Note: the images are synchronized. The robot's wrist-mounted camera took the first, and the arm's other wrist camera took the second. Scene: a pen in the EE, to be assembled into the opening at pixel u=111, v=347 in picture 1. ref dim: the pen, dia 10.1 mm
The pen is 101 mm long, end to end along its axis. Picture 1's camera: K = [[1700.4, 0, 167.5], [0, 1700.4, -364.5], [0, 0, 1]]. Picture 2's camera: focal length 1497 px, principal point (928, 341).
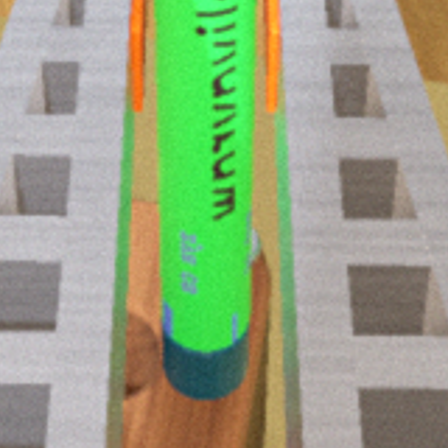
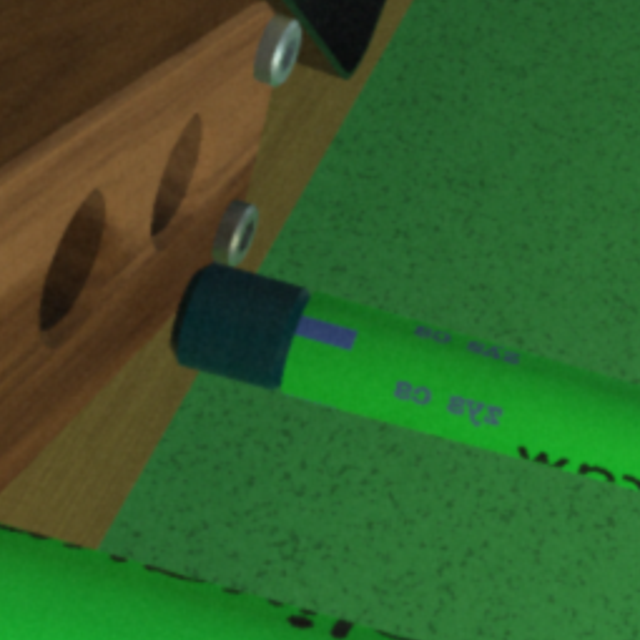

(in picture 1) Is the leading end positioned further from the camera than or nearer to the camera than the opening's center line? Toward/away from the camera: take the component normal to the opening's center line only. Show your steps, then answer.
Picture 1: leading end at (205, 366), opening at (111, 347)
Picture 2: leading end at (186, 310), opening at (186, 178)
Let g be the gap along the axis, d the offset away from picture 1's camera, and s the offset to the right in picture 1
s ≈ 11.1 mm
In picture 1 it looks -2.8 mm out along the axis: 0.53 g + 0.85 d - 0.04 s = -2.8
In picture 2 it looks 3.8 mm out along the axis: 0.97 g + 0.2 d + 0.16 s = 3.8
Solving: g = 3.1 mm, d = -4.7 mm
Final answer: Nearer
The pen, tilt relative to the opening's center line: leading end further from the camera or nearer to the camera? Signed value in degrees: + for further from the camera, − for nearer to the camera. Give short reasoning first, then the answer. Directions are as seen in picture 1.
Leading end at (205, 366)
50 mm back along its center line: (205, 61)
If it were straight, that would be at (206, 81)
The difference has a component of 20.5 px further from the camera
At about 7.86 px/mm, that's 20.5 / 7.86 = 2.6 mm
Its tail end leans asin(2.6 / 50) = 3° that way, so its leading end points nearer to the camera
Final answer: -3
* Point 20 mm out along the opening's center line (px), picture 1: (105, 245)
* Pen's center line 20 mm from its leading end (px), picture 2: (406, 372)
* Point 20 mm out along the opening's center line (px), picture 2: (407, 252)
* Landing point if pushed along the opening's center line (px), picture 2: (153, 299)
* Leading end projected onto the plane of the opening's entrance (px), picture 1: (205, 381)
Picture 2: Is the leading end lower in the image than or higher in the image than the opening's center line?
Lower
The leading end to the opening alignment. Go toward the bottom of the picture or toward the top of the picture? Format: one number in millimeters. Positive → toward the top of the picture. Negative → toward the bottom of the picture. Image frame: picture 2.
+11.4
